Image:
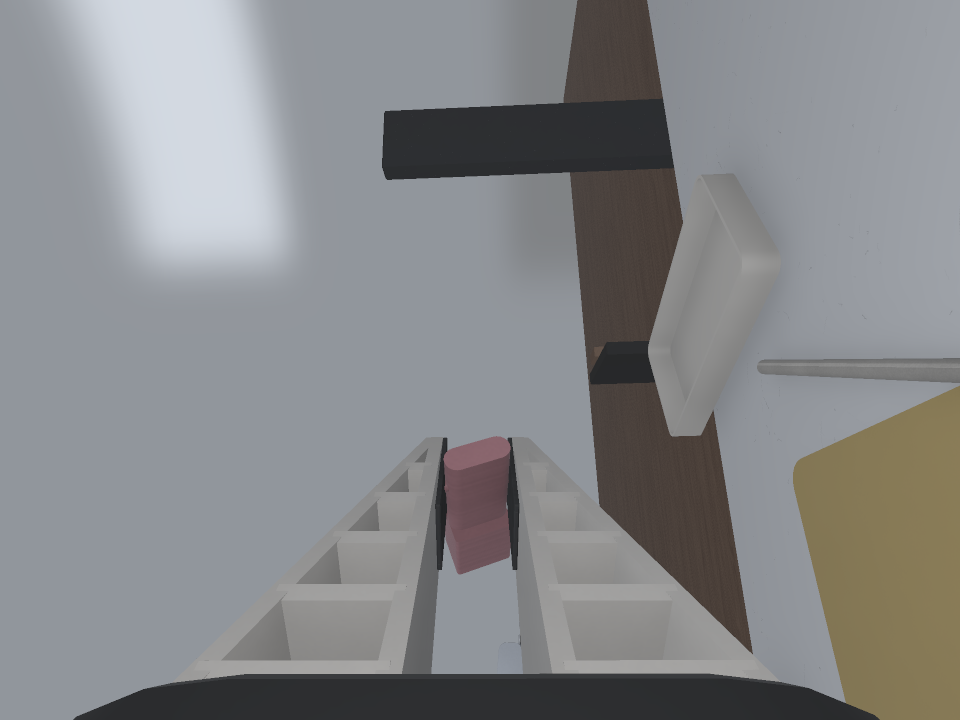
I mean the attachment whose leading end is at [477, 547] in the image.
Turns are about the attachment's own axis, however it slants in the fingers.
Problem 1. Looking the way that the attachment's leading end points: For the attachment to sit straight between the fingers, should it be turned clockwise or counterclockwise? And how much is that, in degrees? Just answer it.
clockwise, 19.9 deg
